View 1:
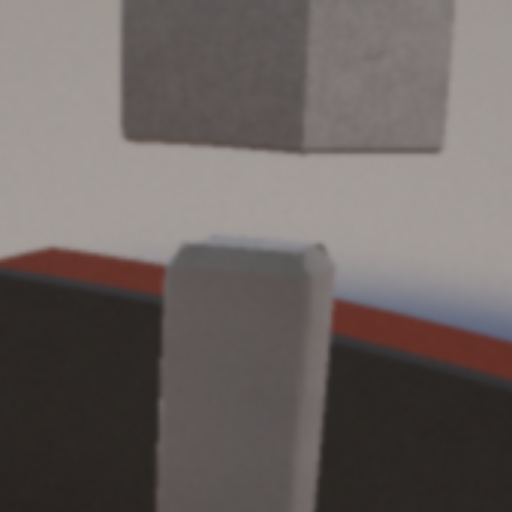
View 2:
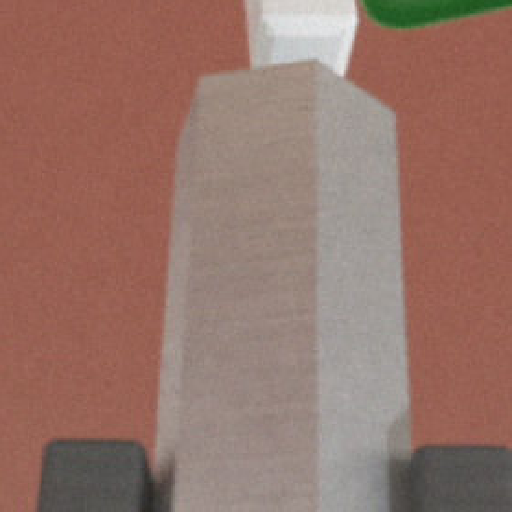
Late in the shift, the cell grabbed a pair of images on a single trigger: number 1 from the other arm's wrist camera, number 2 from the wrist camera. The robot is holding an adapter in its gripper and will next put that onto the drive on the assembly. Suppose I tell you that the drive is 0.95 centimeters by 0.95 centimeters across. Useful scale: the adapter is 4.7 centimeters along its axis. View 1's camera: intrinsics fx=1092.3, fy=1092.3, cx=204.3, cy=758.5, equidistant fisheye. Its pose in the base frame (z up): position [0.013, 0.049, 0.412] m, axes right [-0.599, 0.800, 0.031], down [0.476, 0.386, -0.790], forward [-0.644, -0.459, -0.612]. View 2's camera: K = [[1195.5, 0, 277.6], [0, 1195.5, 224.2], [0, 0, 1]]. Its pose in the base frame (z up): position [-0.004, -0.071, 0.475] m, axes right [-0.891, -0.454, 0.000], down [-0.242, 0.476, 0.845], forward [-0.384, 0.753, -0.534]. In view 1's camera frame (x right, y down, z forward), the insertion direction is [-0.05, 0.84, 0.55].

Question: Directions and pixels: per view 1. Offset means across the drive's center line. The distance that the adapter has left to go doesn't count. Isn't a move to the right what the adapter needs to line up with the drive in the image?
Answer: No
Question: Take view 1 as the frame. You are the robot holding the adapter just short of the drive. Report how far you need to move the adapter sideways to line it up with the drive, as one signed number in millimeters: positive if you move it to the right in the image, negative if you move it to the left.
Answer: -0.7 mm
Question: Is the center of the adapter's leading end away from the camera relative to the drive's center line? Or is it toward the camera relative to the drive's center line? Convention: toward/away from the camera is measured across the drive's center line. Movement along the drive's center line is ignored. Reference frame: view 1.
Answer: toward
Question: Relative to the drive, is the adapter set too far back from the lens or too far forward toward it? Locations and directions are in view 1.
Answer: Too far forward toward the lens, 2.8 mm.
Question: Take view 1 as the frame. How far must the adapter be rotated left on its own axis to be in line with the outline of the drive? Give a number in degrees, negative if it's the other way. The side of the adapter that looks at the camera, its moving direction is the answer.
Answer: 21
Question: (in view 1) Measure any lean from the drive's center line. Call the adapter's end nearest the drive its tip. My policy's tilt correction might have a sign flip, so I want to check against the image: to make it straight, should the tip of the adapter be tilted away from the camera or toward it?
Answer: The tip should be tilted toward the camera.
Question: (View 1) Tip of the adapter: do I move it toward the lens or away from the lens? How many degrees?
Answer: Toward the lens, 5°
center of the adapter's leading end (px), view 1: (273, 134)
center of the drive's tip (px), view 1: (255, 242)
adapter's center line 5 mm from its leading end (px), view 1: (276, 57)
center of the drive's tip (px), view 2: (304, 58)
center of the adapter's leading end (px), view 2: (283, 126)
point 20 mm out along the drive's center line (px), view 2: (325, 231)
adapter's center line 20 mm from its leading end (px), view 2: (281, 310)
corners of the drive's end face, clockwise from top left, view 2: (269, 31), (350, 32), (337, 84), (261, 83)
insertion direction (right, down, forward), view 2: [-0.08, -0.84, 0.53]
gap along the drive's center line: 7.4 mm
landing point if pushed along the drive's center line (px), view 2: (277, 66)
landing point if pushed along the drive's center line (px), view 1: (265, 248)
